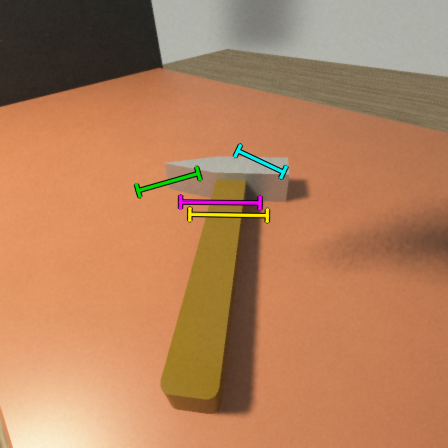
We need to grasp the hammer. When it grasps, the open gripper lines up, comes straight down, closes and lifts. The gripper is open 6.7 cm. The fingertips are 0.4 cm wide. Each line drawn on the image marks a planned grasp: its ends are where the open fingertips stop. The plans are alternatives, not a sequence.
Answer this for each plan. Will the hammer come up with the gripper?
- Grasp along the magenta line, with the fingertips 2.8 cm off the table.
No.
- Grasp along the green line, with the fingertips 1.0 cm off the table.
No.
